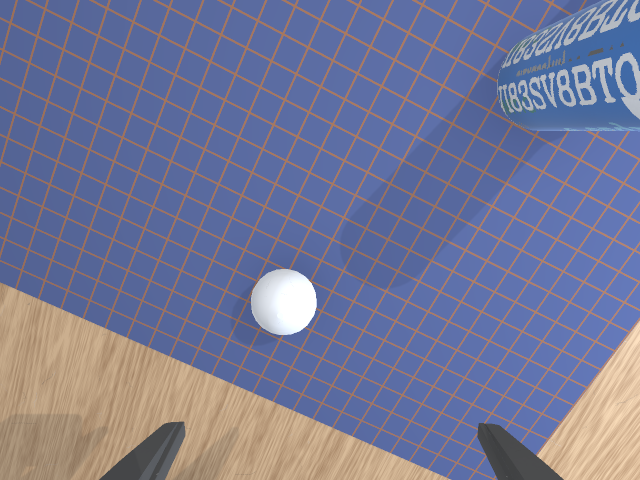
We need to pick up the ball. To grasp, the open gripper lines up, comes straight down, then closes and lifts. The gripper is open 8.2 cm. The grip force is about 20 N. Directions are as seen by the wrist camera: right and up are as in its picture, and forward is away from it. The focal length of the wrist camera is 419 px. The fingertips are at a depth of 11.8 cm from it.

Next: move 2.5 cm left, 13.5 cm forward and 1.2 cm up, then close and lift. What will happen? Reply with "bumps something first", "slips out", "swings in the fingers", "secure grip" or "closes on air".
secure grip

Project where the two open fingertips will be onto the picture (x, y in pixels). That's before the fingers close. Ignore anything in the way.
(216, 308) and (352, 308)
